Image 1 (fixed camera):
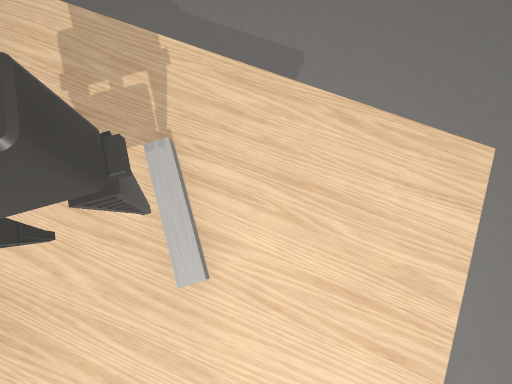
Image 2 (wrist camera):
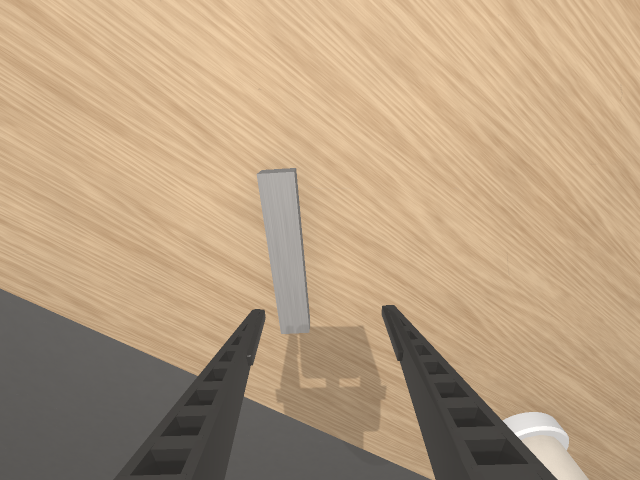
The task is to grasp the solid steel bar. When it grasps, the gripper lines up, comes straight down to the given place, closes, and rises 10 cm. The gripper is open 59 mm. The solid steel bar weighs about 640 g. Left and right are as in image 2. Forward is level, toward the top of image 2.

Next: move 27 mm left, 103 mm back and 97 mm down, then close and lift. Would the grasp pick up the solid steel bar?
No.

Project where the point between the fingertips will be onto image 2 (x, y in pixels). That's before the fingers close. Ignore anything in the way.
[294, 331]

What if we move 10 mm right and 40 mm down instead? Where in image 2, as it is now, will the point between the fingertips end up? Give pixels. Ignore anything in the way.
[338, 271]

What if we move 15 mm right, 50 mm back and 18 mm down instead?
[345, 355]

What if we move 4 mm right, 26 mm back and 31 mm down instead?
[328, 313]

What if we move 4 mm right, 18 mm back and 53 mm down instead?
[326, 284]

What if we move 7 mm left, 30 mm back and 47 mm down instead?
[312, 303]

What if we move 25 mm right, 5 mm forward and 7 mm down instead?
[370, 294]

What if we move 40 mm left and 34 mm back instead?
[250, 361]

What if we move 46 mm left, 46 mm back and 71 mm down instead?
[265, 301]
